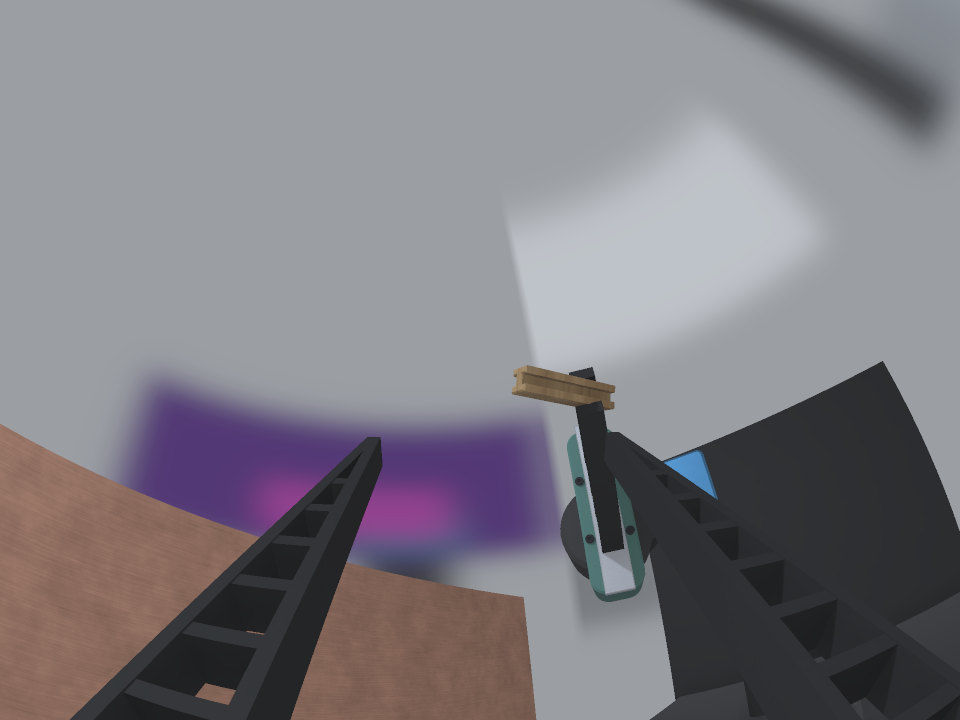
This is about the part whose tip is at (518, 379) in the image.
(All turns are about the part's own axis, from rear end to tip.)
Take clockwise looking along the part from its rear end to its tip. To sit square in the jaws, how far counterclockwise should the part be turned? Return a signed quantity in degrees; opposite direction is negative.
-25

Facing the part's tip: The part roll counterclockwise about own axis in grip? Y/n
no

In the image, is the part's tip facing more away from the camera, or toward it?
toward

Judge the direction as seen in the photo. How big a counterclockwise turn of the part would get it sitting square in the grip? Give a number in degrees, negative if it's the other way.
25

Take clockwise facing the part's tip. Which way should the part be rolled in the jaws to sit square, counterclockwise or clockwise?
counterclockwise
